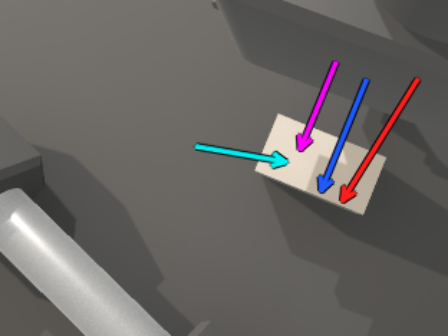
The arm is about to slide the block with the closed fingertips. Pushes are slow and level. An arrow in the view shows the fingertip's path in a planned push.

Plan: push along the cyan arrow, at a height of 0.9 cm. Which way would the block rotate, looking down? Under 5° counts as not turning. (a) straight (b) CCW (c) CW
a
